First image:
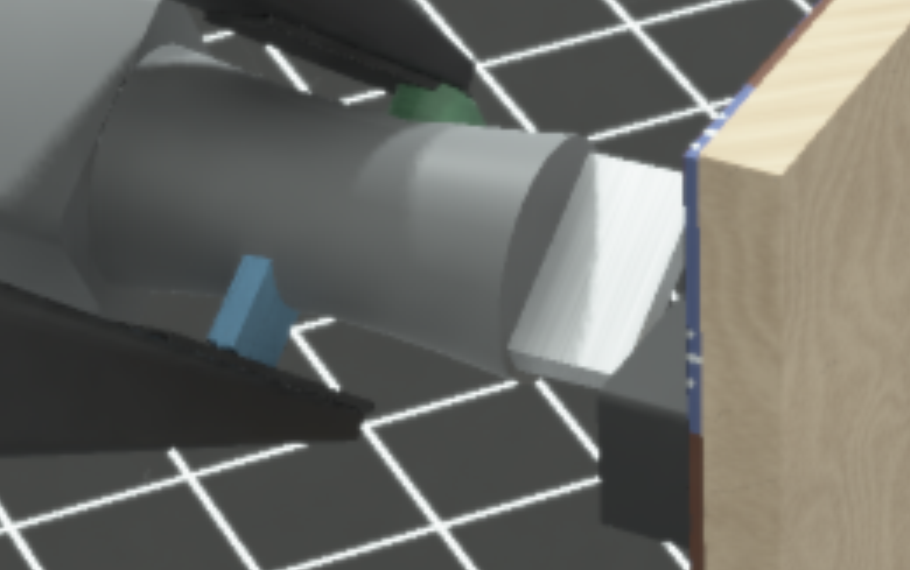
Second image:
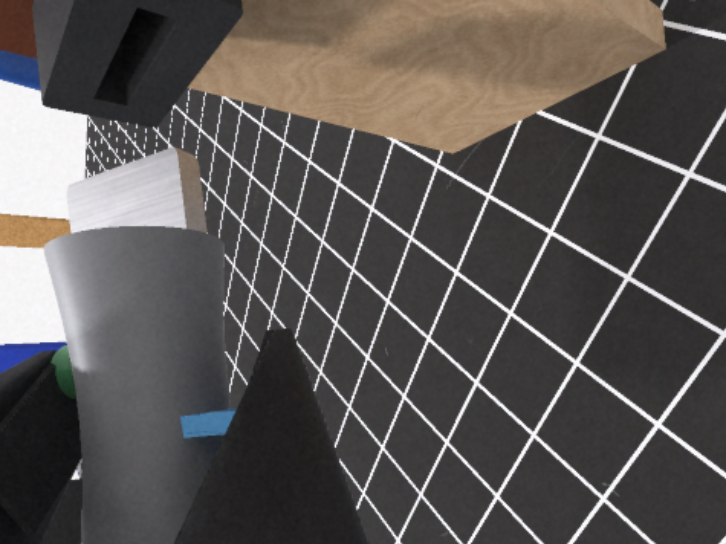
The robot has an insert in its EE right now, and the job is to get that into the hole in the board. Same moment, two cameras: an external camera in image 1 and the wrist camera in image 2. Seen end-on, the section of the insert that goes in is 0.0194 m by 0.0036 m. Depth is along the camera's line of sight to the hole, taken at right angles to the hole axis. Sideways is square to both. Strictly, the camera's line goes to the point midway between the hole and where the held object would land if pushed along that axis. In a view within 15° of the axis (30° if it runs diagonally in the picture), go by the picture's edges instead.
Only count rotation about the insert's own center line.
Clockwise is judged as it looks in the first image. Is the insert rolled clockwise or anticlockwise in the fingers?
Clockwise
